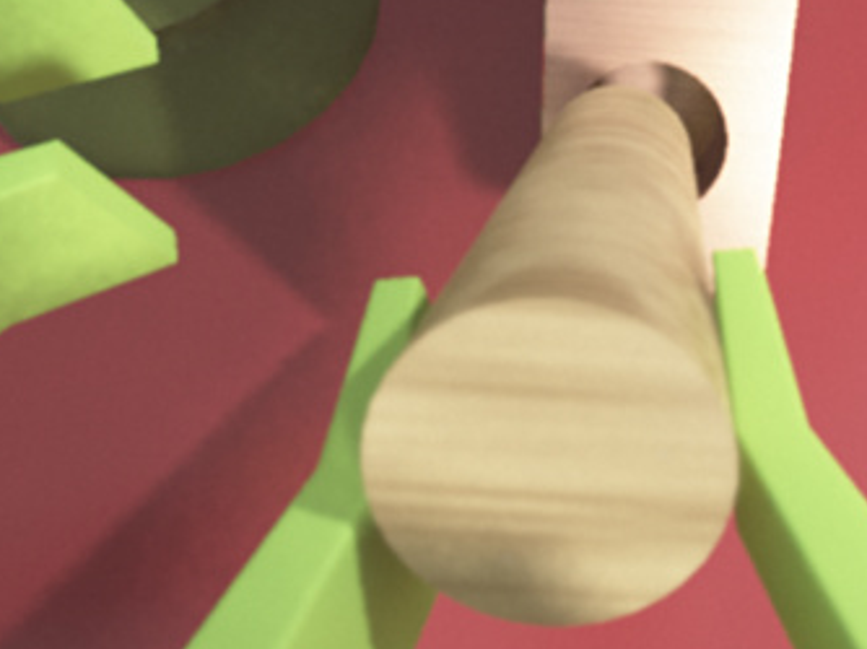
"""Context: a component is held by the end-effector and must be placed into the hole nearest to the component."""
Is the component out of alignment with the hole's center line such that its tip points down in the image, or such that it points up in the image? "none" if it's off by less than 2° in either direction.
none
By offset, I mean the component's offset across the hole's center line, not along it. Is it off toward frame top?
No
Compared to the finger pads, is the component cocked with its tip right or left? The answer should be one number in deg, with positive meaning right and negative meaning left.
0
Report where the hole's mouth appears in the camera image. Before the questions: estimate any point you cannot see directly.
(649, 141)
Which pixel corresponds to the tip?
(618, 158)
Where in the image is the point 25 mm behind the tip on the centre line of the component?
(611, 188)
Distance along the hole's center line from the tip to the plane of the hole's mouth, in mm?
Can't tell exactly when looking along the axis: roughly 2 to 21 mm. A look from the side would help.
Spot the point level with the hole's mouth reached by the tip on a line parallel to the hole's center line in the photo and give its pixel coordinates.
(619, 152)
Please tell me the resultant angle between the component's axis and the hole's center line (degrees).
0
